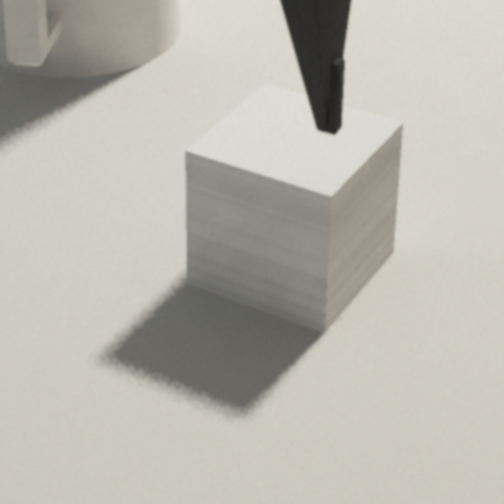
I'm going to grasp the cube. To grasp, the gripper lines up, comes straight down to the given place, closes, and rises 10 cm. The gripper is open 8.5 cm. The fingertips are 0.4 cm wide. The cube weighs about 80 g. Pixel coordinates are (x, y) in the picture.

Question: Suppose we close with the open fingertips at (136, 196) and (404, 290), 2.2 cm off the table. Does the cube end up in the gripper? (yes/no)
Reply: yes
